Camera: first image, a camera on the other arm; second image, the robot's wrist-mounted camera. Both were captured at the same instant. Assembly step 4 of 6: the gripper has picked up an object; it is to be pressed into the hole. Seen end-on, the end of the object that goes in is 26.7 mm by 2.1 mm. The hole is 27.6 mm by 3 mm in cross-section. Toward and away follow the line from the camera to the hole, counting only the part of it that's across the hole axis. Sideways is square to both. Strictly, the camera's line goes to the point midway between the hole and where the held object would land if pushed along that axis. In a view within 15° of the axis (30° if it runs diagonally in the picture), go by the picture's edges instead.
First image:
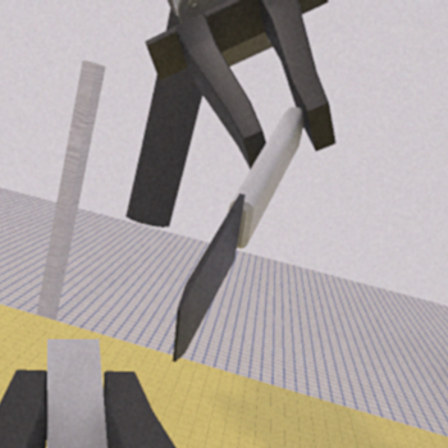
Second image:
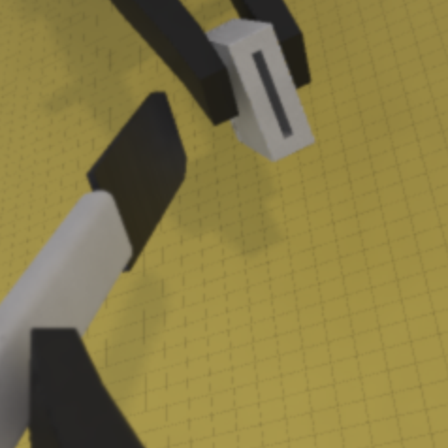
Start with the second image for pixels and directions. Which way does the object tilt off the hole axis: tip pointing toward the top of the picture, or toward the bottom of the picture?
Up
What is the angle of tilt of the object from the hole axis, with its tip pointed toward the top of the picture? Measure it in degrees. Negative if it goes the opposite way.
23
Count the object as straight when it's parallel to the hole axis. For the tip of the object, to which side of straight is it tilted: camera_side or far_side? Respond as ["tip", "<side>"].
["tip", "far_side"]
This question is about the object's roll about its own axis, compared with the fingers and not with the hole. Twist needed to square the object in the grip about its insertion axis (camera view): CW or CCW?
CW
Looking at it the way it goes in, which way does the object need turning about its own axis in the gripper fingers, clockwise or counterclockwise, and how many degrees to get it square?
26° clockwise
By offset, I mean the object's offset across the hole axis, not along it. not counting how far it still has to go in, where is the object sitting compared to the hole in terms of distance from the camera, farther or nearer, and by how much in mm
nearer, 24.4 mm
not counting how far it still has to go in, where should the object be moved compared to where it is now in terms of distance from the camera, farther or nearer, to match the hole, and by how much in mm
farther, 24.4 mm
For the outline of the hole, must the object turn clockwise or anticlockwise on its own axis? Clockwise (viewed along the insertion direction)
Anticlockwise
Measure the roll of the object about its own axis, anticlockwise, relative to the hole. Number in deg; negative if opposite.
-5
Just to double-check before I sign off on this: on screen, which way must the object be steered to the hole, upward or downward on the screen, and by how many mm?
Upward, 20.4 mm
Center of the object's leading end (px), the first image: (176, 336)
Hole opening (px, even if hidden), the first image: (71, 383)
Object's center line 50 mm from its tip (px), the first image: (226, 246)
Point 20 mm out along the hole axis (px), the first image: (69, 333)
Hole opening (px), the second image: (272, 95)
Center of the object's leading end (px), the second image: (175, 125)
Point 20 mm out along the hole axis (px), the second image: (293, 103)
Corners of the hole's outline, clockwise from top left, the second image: (251, 54), (261, 49), (293, 134), (284, 139)
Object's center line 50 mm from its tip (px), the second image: (124, 201)
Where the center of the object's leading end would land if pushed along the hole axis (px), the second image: (167, 120)
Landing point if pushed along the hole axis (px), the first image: (181, 366)
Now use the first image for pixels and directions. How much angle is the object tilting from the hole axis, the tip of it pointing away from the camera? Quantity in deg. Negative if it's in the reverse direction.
-7
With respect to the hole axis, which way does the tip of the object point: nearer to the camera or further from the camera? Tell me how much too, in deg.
Nearer, 7 degrees
